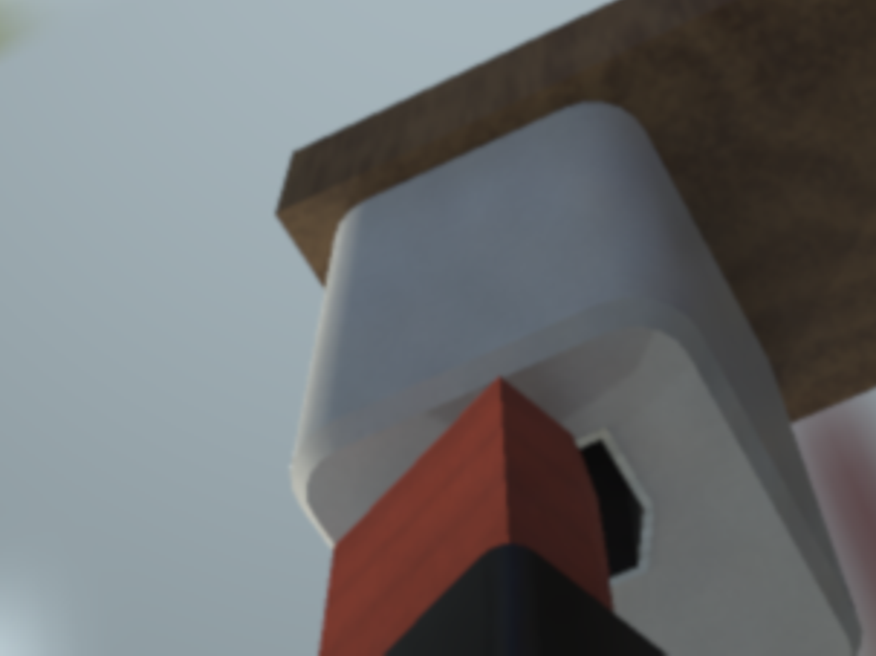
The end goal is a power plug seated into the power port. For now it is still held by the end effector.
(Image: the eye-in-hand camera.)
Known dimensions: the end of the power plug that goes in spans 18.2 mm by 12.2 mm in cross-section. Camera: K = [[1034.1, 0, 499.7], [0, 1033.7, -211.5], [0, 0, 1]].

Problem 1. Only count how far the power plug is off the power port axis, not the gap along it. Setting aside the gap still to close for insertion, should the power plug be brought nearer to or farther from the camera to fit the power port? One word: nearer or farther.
farther

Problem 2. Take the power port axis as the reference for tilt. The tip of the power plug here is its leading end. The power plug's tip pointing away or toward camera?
away

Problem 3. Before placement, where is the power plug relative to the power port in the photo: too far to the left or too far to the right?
It's too far to the left.

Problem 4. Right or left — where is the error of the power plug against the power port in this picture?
Left

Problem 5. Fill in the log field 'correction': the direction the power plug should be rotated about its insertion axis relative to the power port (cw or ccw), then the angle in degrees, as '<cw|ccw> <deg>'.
cw 20.5
